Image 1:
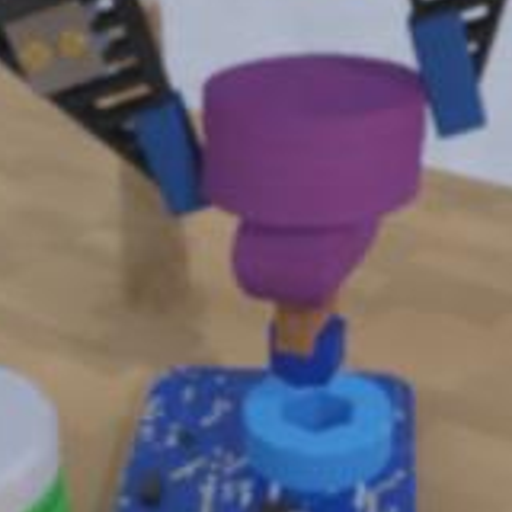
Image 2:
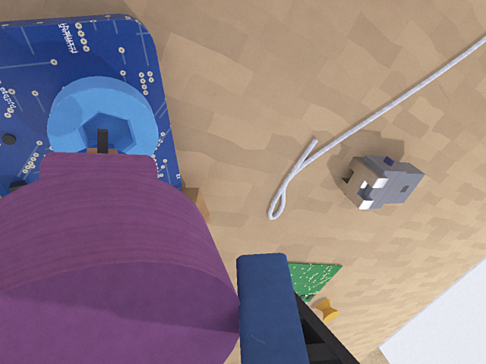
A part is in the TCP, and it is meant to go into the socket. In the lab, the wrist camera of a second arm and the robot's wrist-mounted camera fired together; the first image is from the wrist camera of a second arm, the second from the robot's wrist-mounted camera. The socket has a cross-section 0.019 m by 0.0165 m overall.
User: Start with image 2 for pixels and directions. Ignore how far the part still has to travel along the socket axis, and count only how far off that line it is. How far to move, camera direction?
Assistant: 3.1 mm toward the camera.
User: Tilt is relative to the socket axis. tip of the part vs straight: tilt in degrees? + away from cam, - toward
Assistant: +4°
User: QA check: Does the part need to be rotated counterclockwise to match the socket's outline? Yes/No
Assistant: Yes
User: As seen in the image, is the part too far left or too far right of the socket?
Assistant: Too far left
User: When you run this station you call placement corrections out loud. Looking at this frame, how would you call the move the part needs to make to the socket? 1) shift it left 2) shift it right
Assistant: 2
